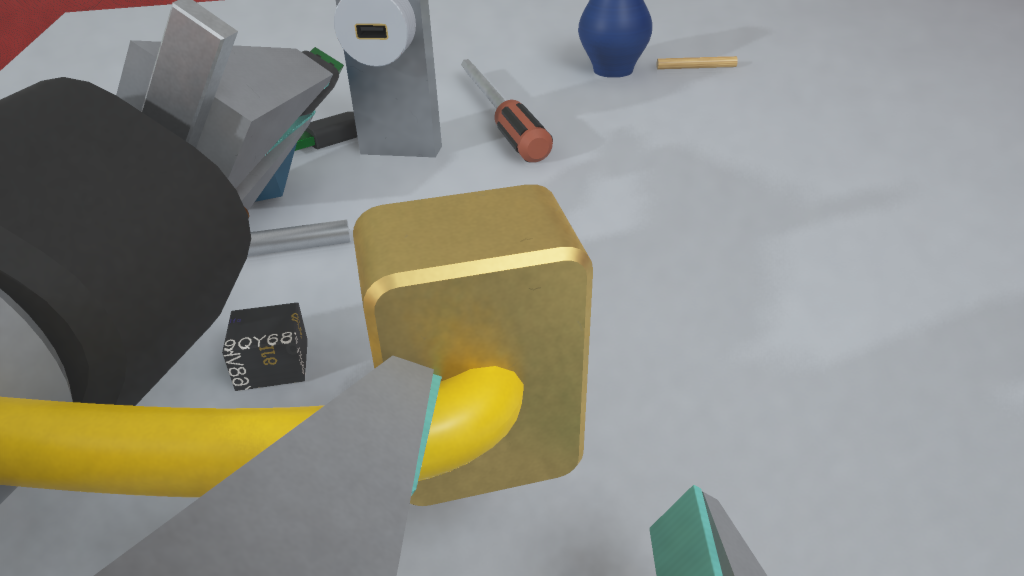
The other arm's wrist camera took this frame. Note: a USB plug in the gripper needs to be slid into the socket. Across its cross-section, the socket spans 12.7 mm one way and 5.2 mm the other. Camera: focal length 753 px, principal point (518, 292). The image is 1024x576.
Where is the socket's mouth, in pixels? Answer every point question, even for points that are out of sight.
(371, 31)

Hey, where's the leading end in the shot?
(327, 60)

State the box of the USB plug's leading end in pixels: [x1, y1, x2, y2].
[310, 46, 344, 74]

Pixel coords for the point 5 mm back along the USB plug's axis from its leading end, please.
(323, 64)

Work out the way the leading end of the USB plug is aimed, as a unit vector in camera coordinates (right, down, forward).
[0.08, -0.55, 0.83]

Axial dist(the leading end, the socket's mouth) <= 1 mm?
No

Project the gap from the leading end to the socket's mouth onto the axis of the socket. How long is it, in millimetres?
42.9 mm

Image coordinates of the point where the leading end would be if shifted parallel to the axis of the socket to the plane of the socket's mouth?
(364, 27)

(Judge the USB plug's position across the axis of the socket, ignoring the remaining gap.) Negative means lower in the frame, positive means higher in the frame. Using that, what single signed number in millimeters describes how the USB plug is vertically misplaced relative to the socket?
+1.6 mm

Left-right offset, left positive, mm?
2.8 mm

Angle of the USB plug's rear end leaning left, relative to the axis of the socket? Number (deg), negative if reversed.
-4

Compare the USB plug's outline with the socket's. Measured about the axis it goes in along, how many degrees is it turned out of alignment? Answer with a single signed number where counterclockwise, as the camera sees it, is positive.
-34 degrees
